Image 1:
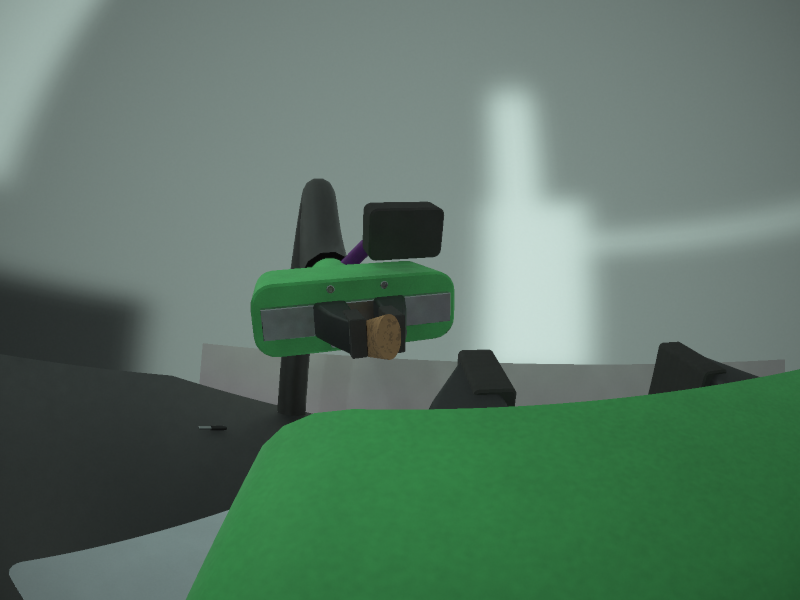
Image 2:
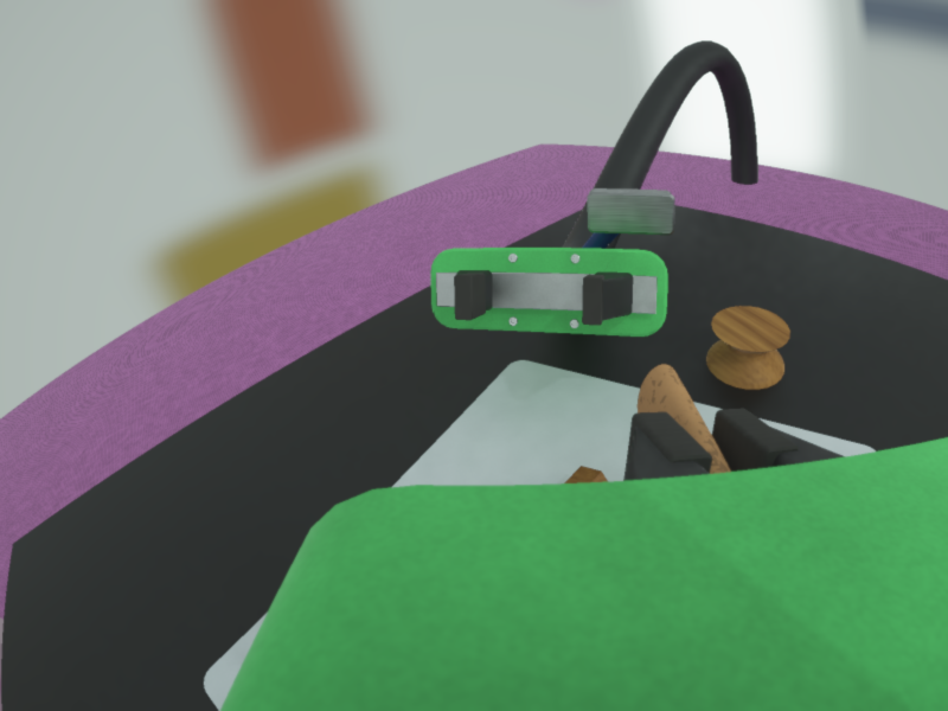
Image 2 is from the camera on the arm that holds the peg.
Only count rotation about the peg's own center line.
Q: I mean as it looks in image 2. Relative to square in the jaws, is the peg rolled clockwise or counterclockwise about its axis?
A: counterclockwise
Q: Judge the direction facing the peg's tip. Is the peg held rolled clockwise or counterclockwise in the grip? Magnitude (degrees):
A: 7° clockwise
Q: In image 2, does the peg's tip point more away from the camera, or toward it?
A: away
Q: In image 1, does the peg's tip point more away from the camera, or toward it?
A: toward
